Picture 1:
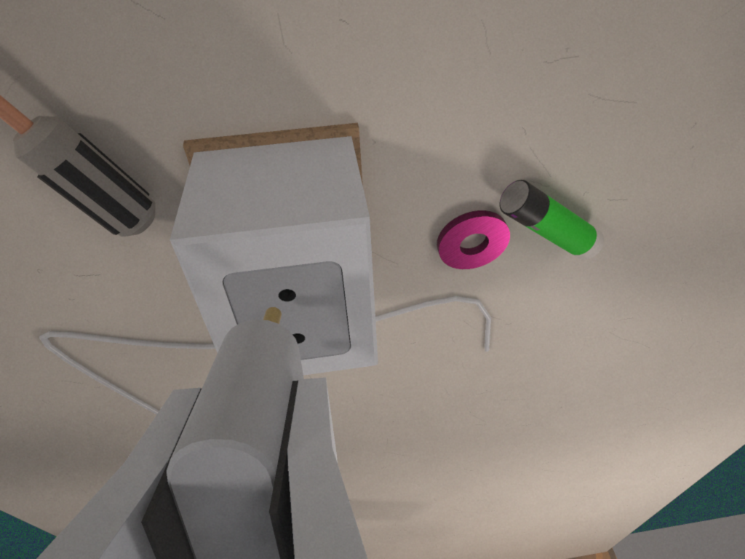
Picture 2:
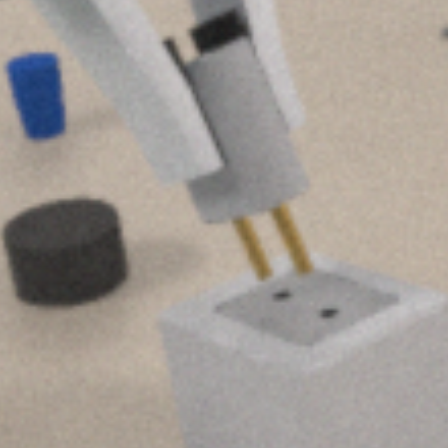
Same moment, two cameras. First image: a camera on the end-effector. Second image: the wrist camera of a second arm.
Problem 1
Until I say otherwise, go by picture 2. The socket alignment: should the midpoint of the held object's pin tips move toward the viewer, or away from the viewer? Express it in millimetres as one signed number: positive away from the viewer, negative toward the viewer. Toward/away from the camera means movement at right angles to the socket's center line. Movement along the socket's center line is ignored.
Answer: 2

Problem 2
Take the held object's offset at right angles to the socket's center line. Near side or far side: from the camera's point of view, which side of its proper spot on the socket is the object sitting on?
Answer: Near side

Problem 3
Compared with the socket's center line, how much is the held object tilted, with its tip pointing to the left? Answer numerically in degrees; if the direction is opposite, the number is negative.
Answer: -14

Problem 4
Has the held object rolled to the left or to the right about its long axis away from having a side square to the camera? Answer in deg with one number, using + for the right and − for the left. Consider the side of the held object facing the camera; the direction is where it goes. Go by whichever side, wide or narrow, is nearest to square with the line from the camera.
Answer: 31

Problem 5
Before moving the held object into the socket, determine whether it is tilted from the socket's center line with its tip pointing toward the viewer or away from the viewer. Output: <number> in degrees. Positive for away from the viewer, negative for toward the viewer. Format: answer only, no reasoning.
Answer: -12
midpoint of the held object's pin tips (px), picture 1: (279, 342)
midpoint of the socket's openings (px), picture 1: (292, 318)
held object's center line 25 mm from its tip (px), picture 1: (264, 400)
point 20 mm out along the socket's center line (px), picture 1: (293, 372)
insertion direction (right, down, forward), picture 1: [-0.14, -0.67, 0.73]
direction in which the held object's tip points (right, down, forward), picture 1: [-0.04, -0.43, 0.90]
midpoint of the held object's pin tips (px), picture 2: (285, 275)
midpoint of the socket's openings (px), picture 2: (305, 304)
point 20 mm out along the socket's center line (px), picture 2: (293, 232)
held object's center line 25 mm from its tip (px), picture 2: (246, 184)
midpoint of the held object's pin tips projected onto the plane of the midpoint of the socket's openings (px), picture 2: (291, 309)
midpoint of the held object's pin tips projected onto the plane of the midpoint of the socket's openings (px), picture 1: (279, 317)

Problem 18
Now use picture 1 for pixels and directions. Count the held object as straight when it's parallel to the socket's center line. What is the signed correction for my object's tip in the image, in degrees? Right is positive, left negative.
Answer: -7°

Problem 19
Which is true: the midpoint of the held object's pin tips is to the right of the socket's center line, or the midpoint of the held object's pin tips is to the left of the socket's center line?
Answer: left

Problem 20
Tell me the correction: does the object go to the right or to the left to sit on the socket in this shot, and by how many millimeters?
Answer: To the right, 4 millimeters

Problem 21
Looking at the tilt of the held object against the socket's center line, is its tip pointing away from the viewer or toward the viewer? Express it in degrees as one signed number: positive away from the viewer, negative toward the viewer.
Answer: 17

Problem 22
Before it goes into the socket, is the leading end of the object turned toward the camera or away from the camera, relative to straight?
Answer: away
